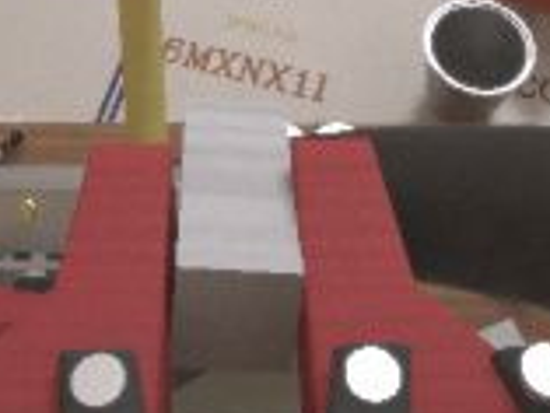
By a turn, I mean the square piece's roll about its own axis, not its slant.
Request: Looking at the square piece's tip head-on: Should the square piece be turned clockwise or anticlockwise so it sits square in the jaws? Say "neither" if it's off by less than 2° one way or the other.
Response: Clockwise
